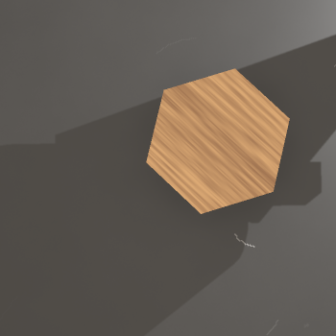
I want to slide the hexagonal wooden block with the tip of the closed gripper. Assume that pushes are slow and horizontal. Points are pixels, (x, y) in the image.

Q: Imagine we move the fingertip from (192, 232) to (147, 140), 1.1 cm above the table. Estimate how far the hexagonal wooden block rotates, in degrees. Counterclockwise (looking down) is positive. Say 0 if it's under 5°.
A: -45
